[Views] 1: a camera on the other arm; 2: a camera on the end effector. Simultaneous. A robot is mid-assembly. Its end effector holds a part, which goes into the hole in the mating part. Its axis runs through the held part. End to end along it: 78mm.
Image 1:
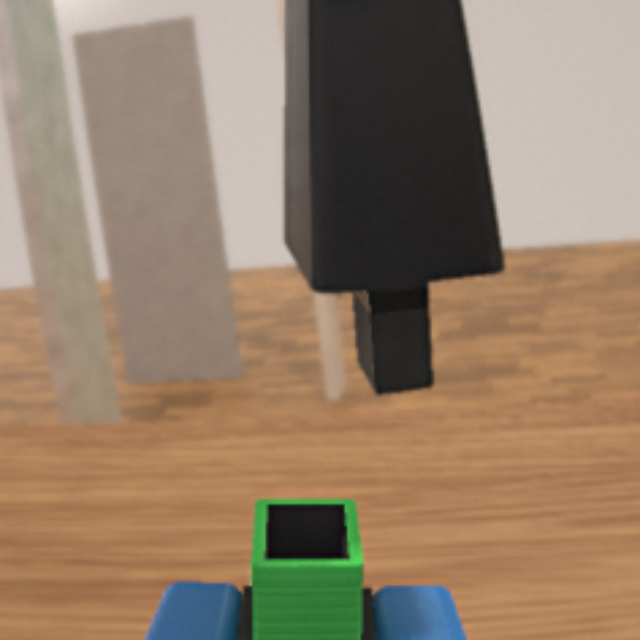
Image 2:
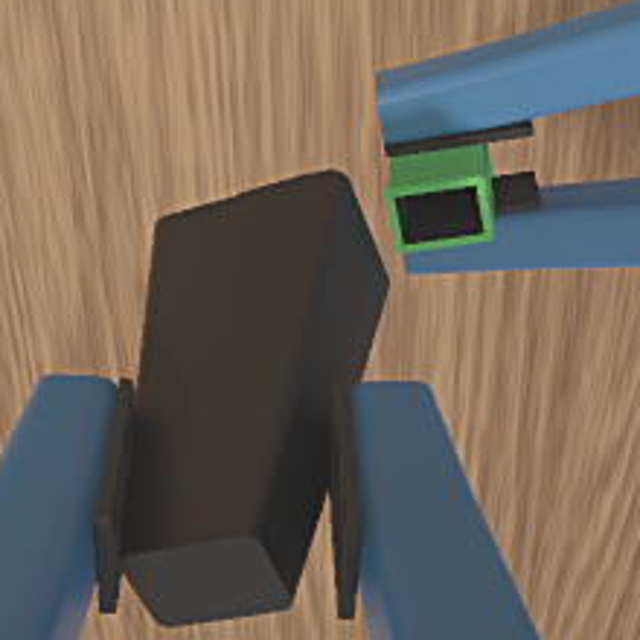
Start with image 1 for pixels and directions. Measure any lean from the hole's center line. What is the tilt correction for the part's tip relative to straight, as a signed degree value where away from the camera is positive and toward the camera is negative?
-2°

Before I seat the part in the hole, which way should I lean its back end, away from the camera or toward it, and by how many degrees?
Away from the camera, by 2 degrees.

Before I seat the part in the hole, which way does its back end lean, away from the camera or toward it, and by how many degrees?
Toward the camera, by 2 degrees.

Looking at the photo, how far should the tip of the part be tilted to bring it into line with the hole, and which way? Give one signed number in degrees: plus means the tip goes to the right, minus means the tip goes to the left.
-5°

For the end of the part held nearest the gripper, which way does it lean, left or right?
left

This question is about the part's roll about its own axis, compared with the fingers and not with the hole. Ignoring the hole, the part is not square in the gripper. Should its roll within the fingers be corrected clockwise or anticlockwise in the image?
Clockwise

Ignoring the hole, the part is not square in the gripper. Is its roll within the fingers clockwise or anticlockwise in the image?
Anticlockwise

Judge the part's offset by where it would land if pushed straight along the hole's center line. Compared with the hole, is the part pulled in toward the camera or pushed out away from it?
Pushed out

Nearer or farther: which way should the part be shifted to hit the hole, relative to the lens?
Nearer

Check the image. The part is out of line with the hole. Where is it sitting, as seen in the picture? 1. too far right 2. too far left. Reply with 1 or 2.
1

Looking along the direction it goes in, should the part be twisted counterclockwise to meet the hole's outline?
No.
